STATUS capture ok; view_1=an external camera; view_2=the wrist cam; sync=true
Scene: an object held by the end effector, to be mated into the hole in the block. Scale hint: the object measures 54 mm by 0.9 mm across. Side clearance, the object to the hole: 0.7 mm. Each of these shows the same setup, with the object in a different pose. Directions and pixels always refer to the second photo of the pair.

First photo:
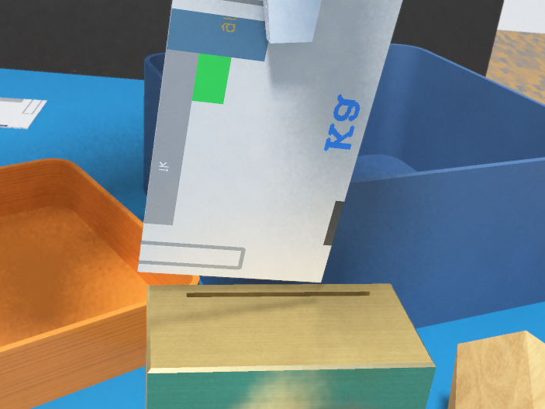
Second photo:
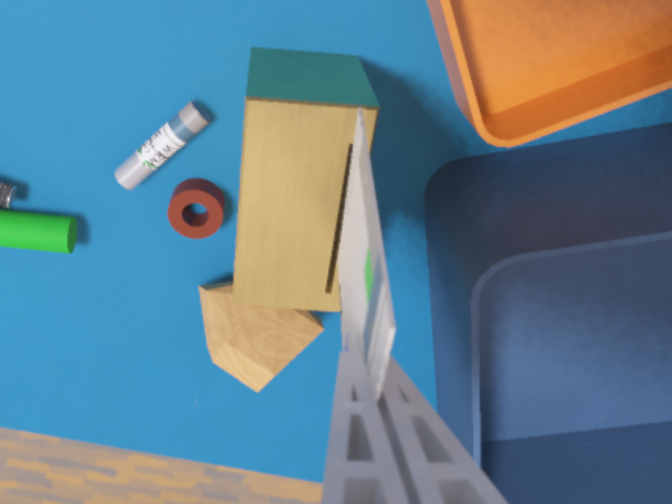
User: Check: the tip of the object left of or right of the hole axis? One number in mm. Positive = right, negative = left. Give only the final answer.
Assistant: 4.8
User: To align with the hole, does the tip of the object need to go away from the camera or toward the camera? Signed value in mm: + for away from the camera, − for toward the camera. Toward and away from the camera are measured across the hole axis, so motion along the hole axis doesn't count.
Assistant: 14.1
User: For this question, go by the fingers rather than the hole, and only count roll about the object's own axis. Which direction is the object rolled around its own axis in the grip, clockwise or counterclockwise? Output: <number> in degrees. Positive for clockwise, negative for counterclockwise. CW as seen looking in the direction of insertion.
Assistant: -1
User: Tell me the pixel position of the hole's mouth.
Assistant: (339, 224)
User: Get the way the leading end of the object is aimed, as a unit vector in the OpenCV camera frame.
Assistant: [0.07, -0.62, 0.78]

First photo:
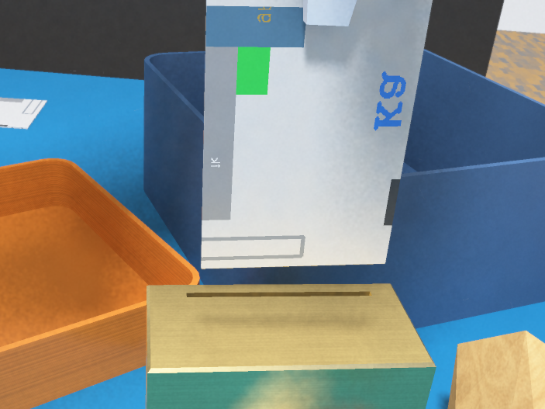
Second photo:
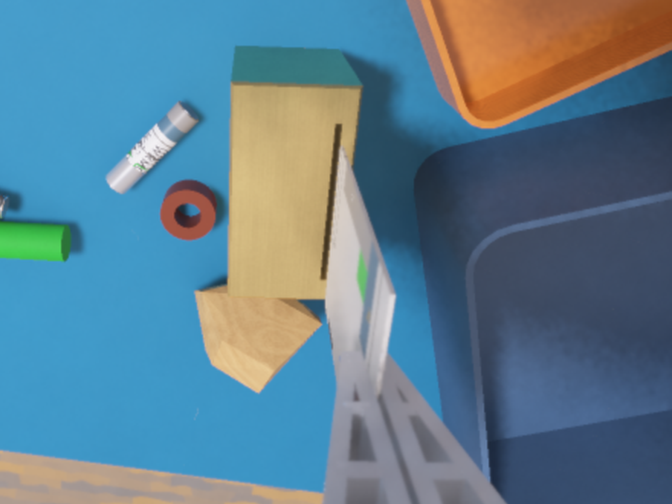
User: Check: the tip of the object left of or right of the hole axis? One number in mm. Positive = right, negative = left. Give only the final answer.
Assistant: -0.8
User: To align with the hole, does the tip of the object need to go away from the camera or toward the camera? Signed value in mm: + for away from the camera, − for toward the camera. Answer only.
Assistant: -3.0
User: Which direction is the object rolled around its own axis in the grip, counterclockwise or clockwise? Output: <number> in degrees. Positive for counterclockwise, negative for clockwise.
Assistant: 0
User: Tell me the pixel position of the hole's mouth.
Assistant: (330, 207)
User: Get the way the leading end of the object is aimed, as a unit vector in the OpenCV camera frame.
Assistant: [0.02, -0.46, 0.89]

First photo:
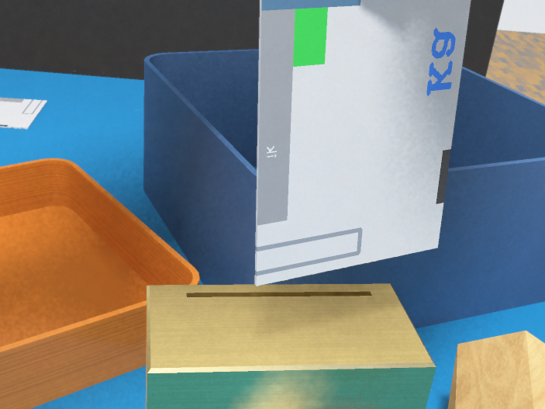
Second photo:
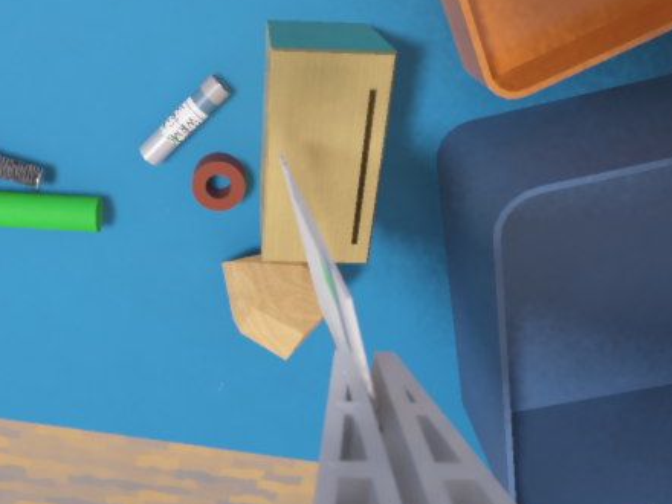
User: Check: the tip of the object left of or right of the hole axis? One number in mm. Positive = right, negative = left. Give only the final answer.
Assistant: -24.6
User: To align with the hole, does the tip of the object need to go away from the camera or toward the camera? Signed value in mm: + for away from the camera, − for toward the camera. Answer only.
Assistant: -4.2
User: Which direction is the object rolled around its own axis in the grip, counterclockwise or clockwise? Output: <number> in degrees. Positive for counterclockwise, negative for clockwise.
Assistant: 17
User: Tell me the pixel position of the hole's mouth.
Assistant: (363, 171)
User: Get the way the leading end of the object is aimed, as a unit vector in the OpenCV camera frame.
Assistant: [-0.10, -0.44, 0.89]

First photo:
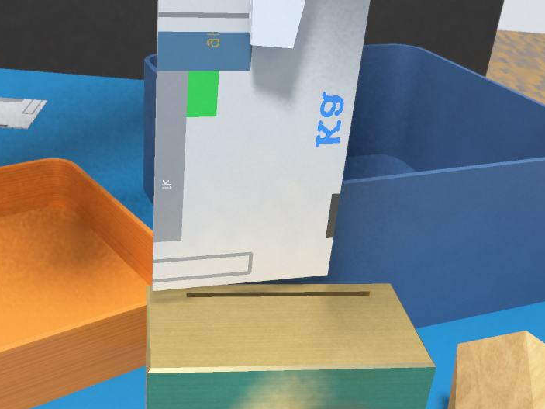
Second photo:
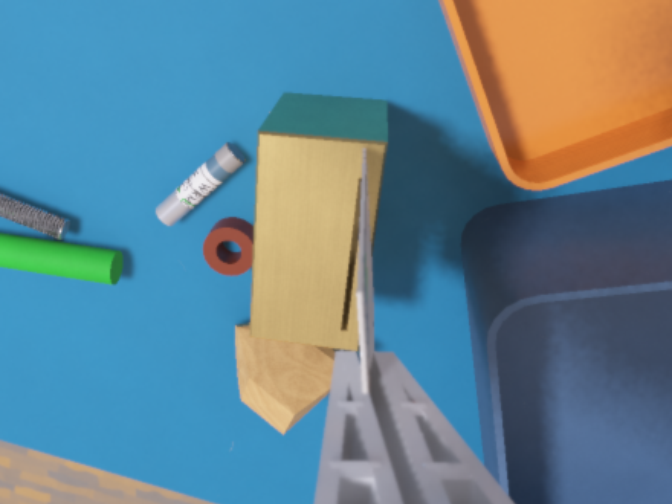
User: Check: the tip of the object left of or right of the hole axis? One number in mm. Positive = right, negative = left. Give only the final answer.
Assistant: 4.4
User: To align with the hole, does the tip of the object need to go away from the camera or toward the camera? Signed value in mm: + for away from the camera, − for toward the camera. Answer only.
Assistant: 10.7
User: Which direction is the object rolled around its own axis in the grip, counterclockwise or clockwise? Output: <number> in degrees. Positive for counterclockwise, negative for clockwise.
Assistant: 9
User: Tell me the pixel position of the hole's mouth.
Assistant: (352, 259)
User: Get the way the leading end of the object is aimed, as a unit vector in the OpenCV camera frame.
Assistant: [0.17, -0.45, 0.88]
